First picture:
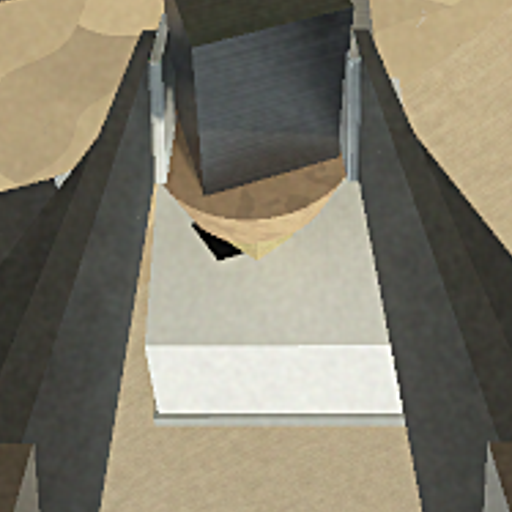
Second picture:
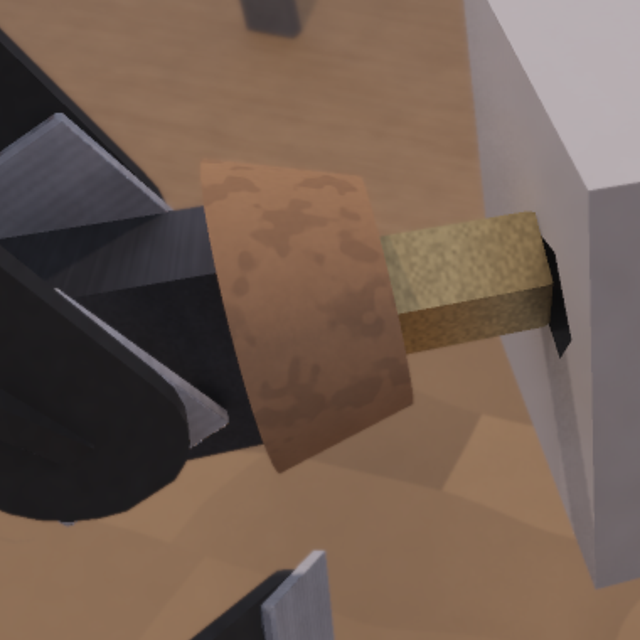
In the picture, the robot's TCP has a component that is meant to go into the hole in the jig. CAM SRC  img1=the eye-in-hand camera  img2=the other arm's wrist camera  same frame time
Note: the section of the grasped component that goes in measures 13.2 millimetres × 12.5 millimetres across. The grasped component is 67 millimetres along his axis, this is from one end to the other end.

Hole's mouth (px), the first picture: (231, 224)
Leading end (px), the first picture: (256, 227)
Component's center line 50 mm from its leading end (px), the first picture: (254, 57)
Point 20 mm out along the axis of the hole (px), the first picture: (228, 165)
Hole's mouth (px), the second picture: (551, 294)
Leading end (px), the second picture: (538, 263)
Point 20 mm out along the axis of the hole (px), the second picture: (360, 331)
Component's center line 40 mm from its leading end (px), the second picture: (145, 335)
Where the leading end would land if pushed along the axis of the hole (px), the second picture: (539, 262)
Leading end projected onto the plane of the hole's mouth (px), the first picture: (256, 228)

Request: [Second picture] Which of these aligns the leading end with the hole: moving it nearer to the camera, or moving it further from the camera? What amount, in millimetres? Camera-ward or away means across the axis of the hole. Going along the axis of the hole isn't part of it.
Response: Nearer, 3.2 mm

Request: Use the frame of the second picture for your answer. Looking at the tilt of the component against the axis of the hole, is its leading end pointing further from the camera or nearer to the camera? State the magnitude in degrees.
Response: 0°

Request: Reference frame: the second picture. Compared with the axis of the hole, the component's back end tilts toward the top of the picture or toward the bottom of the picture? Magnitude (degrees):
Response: 0°

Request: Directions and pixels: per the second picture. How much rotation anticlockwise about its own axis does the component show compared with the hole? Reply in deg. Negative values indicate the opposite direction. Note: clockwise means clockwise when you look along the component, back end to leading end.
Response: 18
